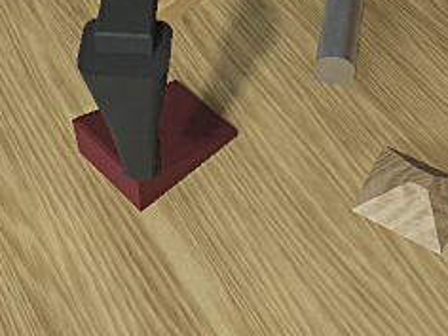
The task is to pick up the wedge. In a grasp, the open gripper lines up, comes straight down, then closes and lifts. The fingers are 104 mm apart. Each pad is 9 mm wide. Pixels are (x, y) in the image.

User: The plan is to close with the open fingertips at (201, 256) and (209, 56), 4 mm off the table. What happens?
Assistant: It slips out of the fingers as they lift.
